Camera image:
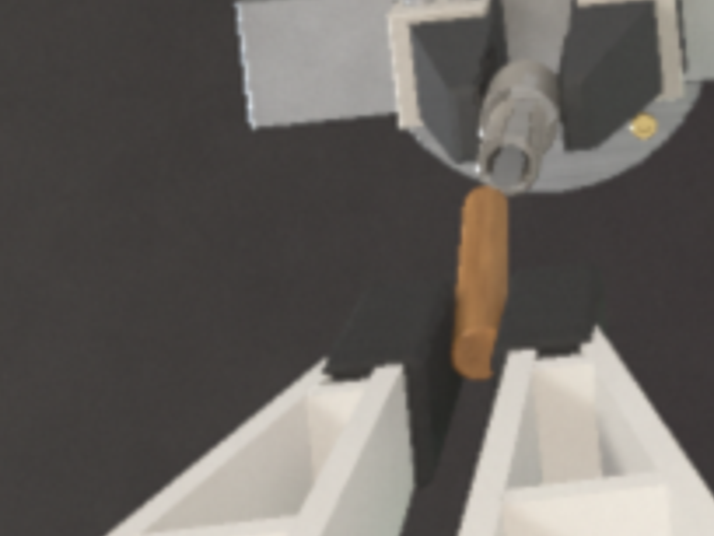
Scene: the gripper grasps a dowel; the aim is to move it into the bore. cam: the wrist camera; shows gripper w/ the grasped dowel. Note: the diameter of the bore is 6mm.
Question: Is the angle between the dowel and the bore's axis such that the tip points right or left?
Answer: Left
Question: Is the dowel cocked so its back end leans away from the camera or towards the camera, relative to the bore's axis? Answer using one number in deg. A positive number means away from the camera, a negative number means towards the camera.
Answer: -2
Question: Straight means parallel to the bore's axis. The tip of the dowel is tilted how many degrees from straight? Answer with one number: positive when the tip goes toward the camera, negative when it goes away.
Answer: -2°
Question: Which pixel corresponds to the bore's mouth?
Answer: (508, 166)
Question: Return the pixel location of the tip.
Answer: (486, 206)
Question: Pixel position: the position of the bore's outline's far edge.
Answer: (502, 187)
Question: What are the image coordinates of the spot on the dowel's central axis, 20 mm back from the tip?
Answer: (483, 264)
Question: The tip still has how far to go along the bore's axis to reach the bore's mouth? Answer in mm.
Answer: 18.8 mm
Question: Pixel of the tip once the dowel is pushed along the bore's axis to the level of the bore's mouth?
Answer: (499, 160)
